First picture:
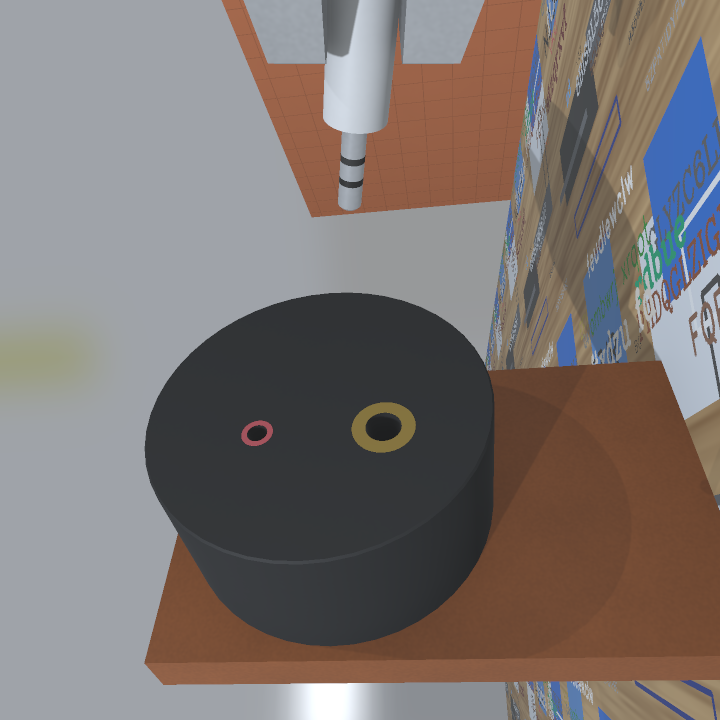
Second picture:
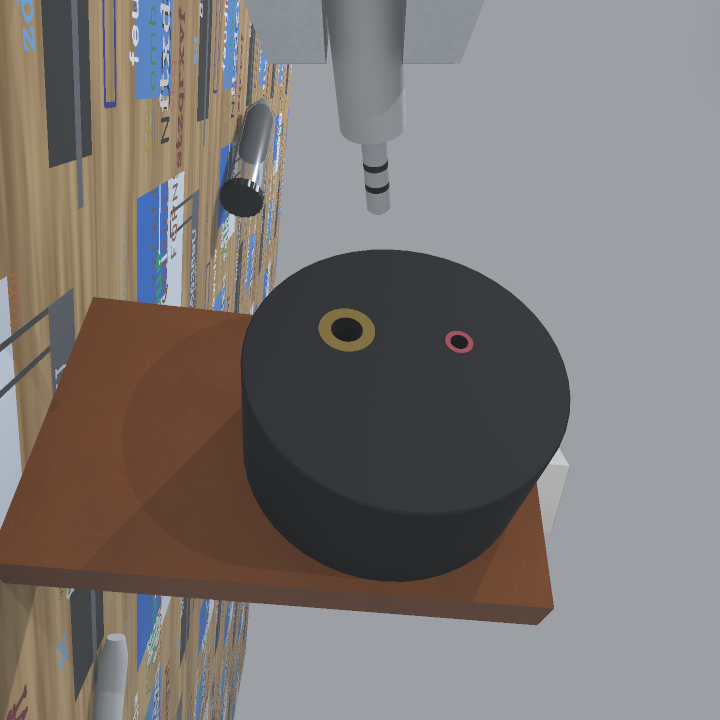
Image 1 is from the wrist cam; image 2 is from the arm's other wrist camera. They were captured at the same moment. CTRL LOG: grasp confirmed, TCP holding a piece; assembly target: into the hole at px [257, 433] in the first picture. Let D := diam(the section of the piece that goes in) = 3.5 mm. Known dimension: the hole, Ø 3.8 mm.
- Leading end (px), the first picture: (349, 206)
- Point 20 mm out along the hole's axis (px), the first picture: (228, 356)
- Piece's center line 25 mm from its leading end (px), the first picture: (361, 34)
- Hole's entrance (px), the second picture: (459, 341)
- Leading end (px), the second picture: (378, 209)
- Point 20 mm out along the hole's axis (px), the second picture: (484, 272)
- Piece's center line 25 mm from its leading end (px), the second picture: (366, 44)
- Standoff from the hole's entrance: 40 mm
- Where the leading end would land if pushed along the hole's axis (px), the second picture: (350, 370)
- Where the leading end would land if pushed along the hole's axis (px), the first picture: (378, 384)
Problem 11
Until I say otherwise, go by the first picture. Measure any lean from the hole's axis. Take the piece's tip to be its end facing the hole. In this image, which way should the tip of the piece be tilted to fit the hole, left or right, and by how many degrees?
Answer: Right, 11.0 degrees
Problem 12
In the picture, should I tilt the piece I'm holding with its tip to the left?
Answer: No
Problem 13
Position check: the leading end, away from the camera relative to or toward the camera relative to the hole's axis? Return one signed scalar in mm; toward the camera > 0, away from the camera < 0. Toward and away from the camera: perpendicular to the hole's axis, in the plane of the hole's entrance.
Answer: -4
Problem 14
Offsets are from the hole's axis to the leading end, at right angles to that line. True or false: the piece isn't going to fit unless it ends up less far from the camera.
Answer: True
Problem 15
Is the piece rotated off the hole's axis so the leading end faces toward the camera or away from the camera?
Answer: Away
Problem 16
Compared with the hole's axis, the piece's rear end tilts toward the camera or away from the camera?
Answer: Toward
